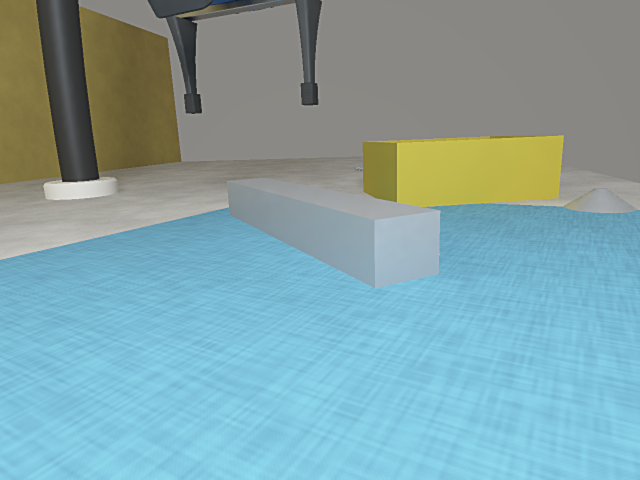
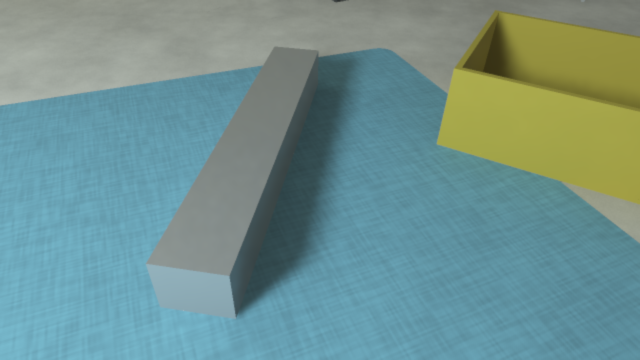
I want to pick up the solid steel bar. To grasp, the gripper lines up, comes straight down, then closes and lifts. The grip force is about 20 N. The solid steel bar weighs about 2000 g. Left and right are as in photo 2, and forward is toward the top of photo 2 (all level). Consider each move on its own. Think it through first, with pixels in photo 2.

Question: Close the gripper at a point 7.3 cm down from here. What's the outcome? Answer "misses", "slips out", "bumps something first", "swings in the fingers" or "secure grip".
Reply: Open fingertips: [267, 47] and [329, 99]
Their height above the table: 1.7 cm
Way in: clear.
The fingers overlap it by 1.3 cm from their tips.
They meet a corner or a slope.
That's too steep for friction to hold.
Answer: slips out

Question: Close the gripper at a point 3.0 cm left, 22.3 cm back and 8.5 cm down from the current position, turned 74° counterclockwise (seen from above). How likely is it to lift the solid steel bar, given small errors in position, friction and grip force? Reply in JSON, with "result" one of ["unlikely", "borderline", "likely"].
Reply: Open fingertips: [77, 348] and [321, 301]
Their height above the table: 0.5 cm
Way in: clear.
The fingers overlap it by 2.5 cm from their tips.
They only catch its edge, so the first finger pushes it aside.
Answer: {"result": "unlikely"}
